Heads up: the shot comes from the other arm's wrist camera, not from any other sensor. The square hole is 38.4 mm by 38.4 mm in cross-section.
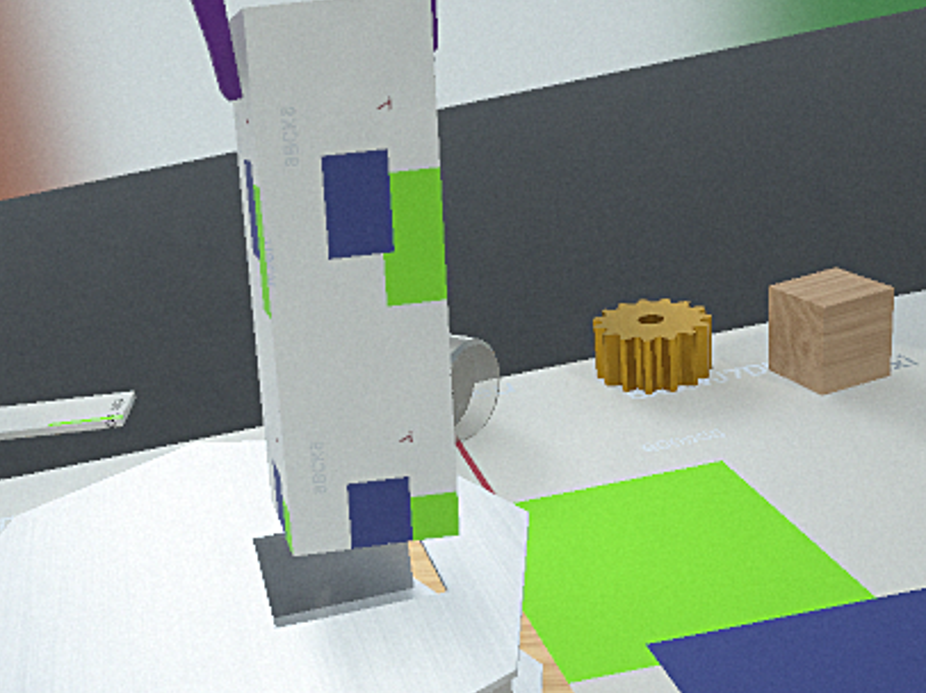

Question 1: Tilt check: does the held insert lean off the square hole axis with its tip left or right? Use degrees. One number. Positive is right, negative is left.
-4

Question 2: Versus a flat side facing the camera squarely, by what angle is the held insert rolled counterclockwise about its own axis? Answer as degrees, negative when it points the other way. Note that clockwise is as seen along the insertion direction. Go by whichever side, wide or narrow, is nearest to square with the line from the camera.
10

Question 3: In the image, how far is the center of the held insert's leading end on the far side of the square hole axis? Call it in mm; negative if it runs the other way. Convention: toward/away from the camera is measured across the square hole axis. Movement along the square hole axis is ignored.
-5

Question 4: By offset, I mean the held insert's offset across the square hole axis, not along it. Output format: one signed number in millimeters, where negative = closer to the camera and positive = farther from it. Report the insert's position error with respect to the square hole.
-5

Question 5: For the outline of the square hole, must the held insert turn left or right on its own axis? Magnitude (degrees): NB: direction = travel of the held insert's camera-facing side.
0°

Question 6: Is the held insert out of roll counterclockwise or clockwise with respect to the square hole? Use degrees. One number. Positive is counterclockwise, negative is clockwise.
0

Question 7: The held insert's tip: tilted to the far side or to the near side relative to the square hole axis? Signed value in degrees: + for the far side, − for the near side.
-9

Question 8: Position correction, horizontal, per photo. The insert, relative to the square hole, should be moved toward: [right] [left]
Left
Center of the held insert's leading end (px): (359, 516)
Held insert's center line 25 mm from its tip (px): (350, 408)
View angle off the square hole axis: 57°
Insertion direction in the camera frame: [0.19, 0.90, 0.38]
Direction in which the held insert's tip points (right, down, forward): [0.11, 0.97, 0.23]
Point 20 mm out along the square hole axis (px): (331, 488)
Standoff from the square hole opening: 15 mm
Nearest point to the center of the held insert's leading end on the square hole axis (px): (334, 507)
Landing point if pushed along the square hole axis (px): (368, 572)
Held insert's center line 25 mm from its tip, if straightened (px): (343, 415)
